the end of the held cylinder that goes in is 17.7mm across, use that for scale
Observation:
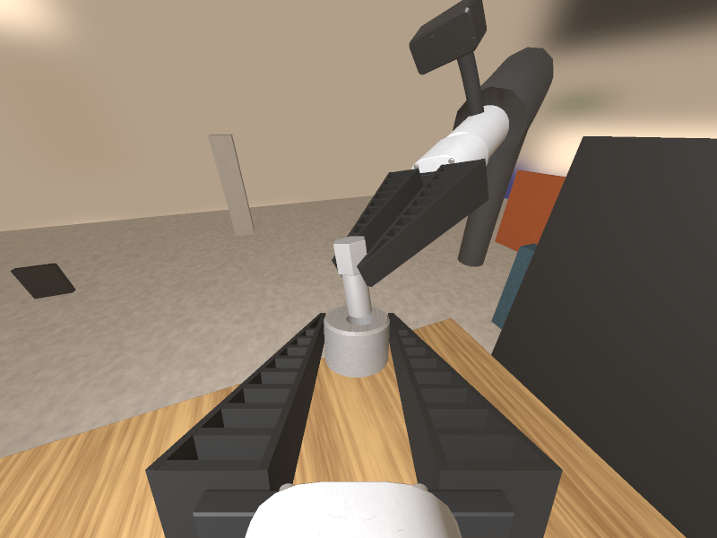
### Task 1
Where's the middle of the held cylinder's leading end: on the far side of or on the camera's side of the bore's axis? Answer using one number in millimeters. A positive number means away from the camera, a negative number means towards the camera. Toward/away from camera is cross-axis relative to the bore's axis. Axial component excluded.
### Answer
4.2
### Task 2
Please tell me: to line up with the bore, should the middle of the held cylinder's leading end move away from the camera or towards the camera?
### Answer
towards
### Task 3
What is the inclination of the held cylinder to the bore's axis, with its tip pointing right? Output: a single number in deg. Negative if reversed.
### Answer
7.6
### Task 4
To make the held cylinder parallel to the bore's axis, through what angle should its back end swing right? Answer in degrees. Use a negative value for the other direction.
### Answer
7.6
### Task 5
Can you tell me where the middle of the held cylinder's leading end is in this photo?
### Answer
(360, 311)
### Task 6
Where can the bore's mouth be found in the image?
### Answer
(359, 318)
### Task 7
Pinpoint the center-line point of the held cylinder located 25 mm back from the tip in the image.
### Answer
(355, 280)
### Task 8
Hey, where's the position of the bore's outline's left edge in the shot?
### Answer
(346, 318)
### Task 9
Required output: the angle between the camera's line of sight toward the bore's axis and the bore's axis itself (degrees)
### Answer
63.3
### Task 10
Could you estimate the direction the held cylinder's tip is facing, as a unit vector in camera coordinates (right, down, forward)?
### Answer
[0.13, 0.93, 0.34]
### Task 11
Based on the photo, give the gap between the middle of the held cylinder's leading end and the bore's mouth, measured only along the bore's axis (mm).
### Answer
4.0
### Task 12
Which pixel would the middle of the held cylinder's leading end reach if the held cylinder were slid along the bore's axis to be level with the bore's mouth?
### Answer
(360, 316)
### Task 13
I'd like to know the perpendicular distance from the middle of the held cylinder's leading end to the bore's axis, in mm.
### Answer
4.2
